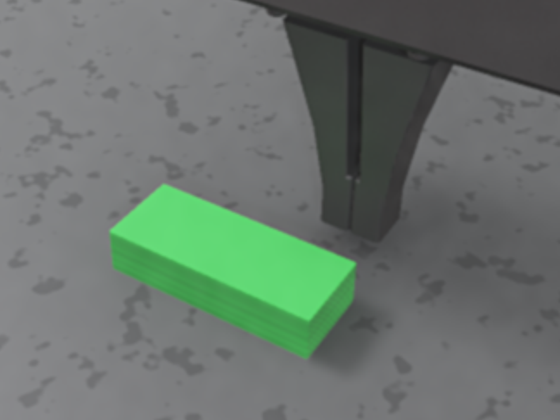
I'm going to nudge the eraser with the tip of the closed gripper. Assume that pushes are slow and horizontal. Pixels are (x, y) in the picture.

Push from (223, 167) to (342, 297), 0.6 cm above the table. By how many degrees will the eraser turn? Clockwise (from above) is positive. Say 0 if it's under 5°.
17
